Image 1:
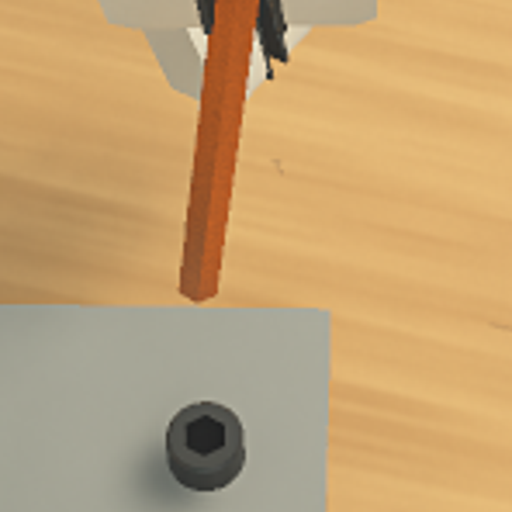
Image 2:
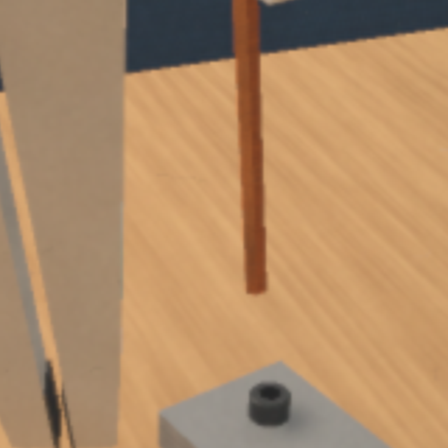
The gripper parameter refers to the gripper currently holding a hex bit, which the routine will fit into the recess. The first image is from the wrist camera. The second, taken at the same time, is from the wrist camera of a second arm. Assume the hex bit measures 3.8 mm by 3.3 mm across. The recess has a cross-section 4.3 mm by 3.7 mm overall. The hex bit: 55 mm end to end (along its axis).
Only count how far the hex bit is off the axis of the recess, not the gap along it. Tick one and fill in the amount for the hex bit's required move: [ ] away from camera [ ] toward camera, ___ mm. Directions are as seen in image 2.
Away from camera, 2.8 mm

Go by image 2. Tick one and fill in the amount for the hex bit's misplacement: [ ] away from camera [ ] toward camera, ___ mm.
Toward camera, 2.8 mm

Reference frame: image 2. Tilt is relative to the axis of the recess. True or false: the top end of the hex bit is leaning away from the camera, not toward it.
True

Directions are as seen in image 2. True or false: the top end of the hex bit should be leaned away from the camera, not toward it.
False

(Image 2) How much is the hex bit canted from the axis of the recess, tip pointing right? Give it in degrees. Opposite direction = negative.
5

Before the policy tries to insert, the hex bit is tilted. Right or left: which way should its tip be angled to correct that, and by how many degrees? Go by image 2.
Left, 5 degrees

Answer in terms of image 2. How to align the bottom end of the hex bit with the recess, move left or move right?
Right

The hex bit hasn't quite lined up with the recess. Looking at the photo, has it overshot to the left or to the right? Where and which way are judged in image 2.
It has overshot to the left.
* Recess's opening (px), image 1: (204, 435)
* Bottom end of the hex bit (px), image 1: (198, 285)
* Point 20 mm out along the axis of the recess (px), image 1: (196, 341)
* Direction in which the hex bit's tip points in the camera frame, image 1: [-0.17, 0.55, 0.81]
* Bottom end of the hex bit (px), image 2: (256, 290)
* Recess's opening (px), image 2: (270, 392)
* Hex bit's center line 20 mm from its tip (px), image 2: (251, 170)
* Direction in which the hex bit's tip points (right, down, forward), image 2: [0.06, 0.80, 0.60]
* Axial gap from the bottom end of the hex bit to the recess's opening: 22.1 mm
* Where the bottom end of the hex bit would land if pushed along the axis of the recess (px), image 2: (249, 401)
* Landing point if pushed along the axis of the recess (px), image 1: (207, 392)
